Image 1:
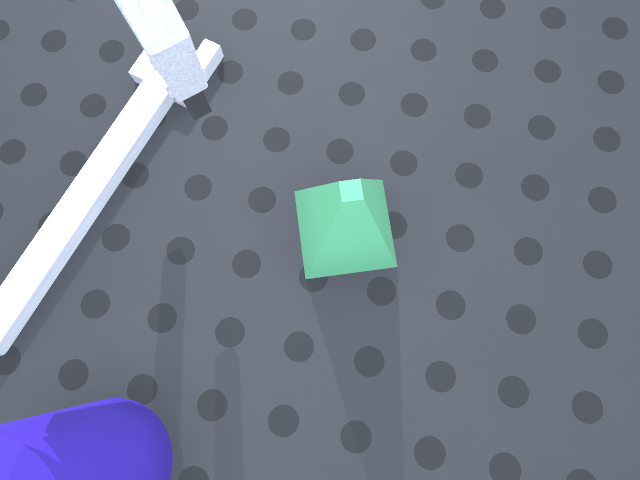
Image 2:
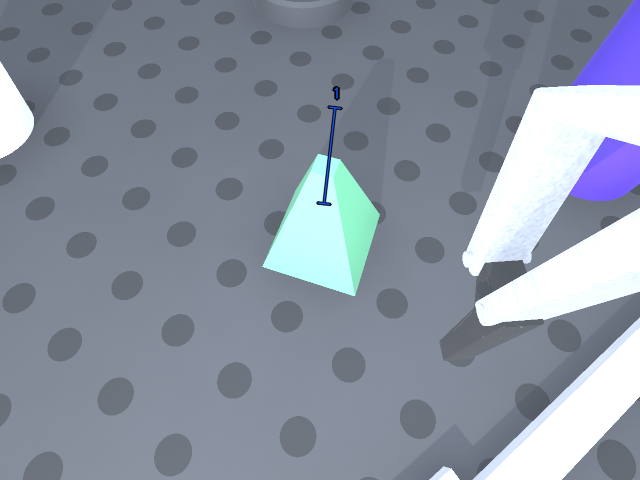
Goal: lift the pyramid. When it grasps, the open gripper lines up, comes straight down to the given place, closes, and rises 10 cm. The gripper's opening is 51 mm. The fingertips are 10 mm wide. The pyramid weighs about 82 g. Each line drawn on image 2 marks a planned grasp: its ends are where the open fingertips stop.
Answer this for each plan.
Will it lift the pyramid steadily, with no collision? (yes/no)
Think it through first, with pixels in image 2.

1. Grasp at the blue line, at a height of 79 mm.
Open fingertips: (324, 203) and (335, 107)
Way in: clear.
Between the pads: nothing. They close 7 mm short of it.
Answer: no
